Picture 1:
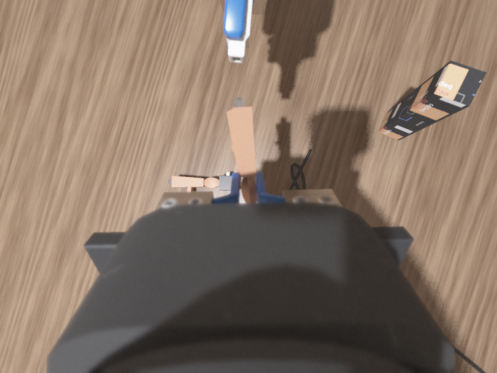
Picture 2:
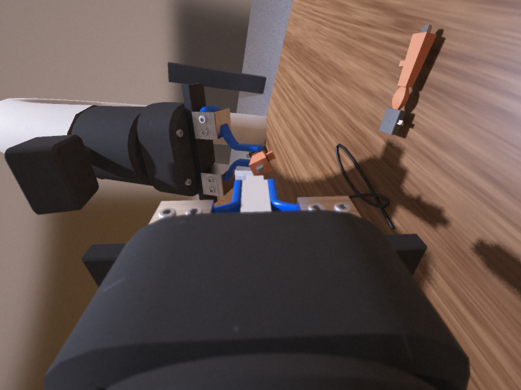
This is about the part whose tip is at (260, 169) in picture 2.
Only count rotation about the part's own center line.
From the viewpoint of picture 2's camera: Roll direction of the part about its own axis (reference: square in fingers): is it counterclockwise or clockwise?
counterclockwise
